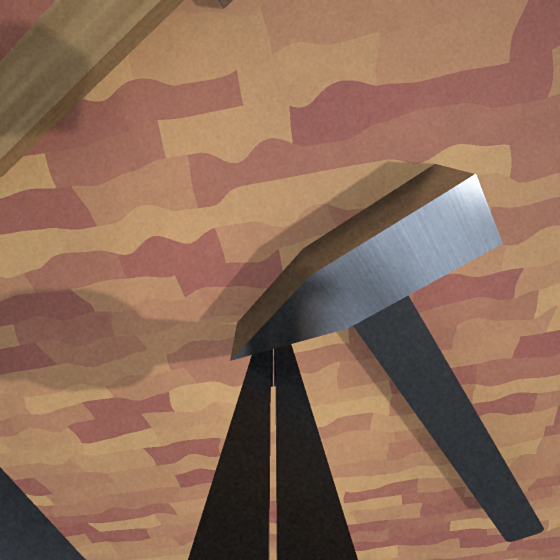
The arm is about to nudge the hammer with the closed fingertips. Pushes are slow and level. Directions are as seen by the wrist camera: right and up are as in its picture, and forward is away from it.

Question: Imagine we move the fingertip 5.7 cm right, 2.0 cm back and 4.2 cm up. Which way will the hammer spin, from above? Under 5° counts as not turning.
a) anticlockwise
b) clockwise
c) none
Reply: c
